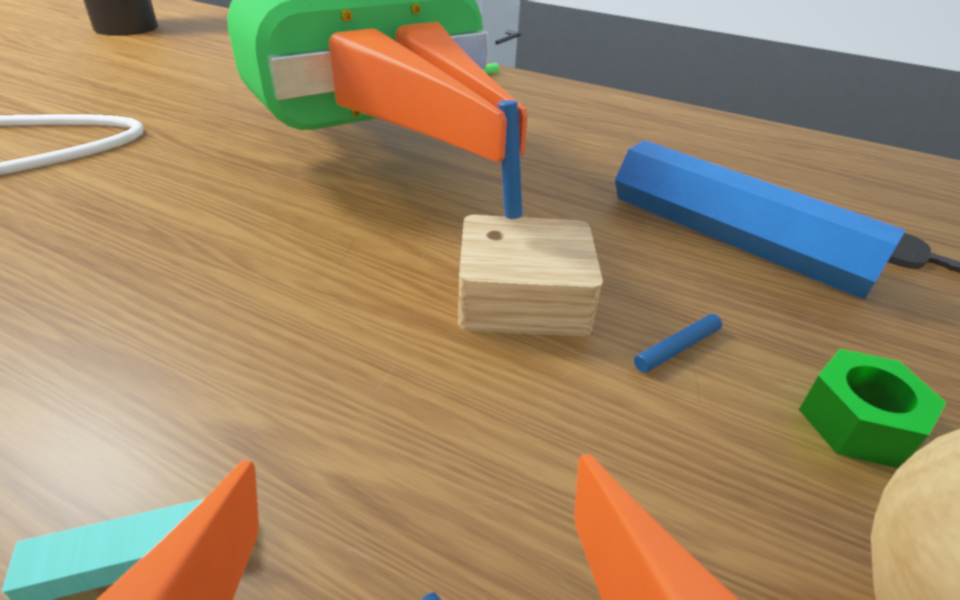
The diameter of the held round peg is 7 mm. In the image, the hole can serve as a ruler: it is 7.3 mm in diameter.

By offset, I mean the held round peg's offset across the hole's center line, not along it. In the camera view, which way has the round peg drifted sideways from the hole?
To the right
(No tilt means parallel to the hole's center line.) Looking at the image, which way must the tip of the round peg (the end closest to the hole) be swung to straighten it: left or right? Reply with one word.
left
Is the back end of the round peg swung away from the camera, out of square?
Yes
